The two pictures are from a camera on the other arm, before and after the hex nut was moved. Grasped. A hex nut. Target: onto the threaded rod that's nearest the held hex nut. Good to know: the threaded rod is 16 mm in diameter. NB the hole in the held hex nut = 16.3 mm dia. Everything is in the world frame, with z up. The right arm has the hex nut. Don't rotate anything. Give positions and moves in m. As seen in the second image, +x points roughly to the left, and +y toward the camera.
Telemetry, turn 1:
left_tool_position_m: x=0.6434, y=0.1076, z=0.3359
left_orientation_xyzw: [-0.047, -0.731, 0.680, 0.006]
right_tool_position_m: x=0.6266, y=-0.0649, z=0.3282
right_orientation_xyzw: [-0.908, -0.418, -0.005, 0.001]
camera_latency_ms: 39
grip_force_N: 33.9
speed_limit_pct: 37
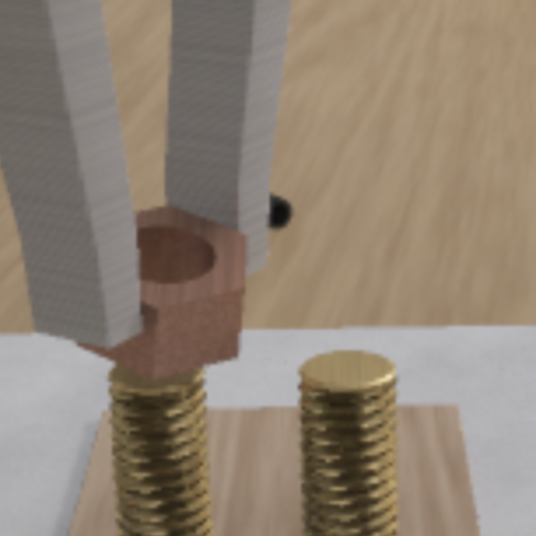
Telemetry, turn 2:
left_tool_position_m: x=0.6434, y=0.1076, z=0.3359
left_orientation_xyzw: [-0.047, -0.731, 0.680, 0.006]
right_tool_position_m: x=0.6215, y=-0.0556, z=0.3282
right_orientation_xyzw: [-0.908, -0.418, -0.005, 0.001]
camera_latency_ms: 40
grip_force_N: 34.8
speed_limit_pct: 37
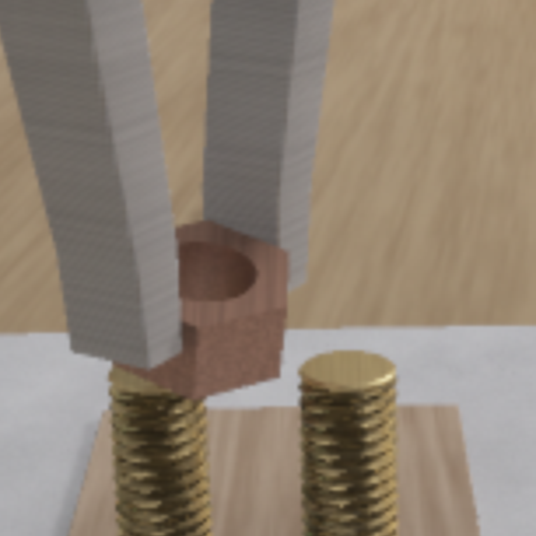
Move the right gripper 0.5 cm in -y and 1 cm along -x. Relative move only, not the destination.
x=-0.0100, y=-0.0050, z=0.0000
